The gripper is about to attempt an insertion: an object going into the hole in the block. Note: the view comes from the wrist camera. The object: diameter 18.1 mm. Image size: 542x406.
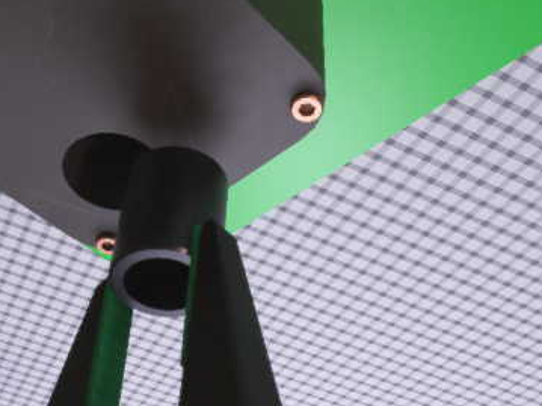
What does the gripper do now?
Move the object 11.9 mm left and 8.1 mm farther from the camera. Then slide it straight in.
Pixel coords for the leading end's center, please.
(177, 185)
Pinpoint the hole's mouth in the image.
(114, 173)
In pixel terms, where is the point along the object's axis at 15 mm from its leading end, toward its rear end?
(169, 247)
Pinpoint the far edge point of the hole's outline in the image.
(109, 209)
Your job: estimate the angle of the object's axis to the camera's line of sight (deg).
44
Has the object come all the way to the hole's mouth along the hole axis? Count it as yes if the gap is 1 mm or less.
No
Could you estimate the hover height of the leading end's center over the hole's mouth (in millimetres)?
8.3
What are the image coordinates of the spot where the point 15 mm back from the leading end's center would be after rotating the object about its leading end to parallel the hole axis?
(169, 247)
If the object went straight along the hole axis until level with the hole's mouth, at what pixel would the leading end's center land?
(182, 154)
